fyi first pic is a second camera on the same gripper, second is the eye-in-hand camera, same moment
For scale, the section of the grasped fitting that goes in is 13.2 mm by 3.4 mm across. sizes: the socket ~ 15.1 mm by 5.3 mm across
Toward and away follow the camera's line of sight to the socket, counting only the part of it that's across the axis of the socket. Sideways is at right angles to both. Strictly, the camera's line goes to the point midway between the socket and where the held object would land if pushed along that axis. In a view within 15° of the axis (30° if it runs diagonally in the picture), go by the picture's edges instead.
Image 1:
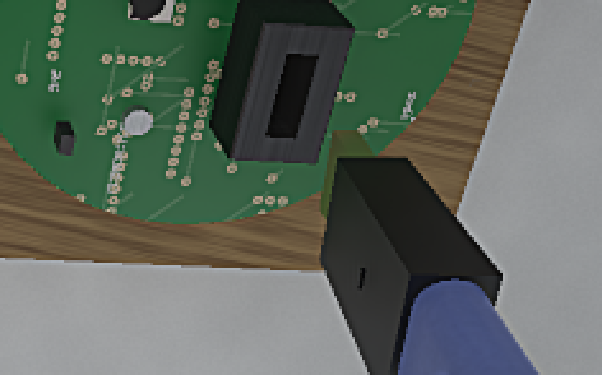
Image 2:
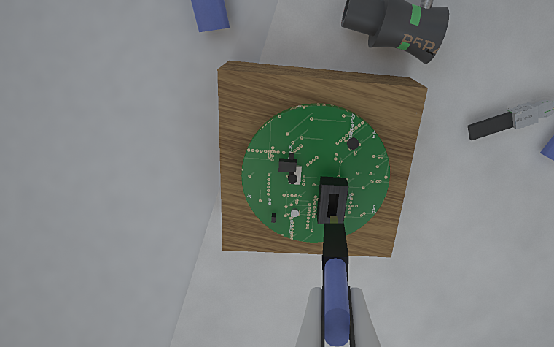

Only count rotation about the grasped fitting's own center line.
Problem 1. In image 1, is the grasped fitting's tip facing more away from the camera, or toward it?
Away
